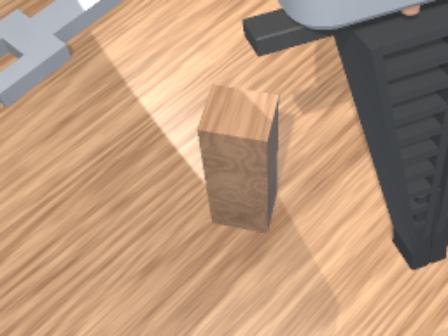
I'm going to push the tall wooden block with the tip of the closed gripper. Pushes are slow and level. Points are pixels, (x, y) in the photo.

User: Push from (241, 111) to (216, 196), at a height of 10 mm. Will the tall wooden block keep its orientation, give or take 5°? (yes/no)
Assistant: no
